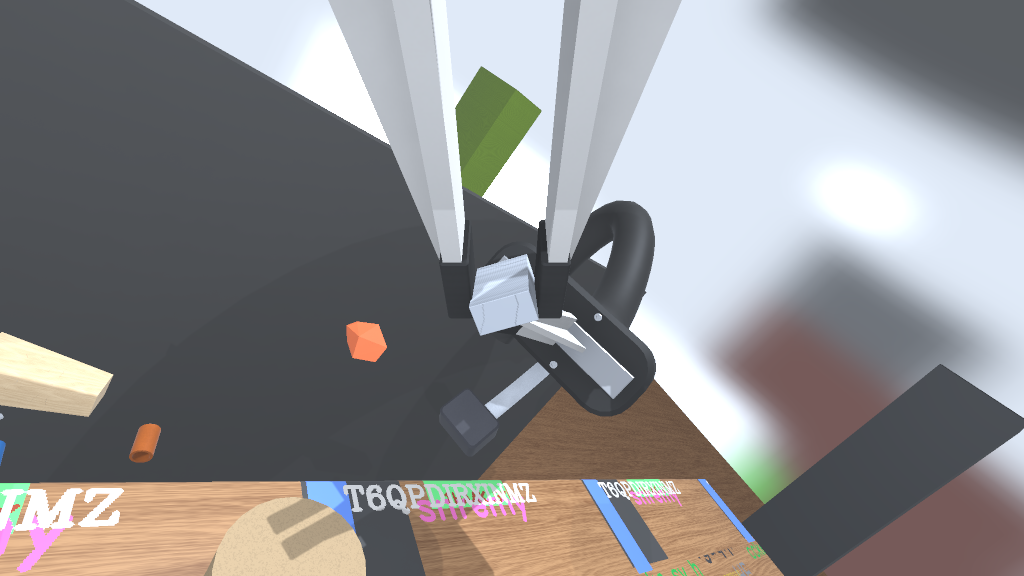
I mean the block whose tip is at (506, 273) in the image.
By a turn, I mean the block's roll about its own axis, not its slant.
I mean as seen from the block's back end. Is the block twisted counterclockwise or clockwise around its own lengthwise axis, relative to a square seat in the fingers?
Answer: counterclockwise
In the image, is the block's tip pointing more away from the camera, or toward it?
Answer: away
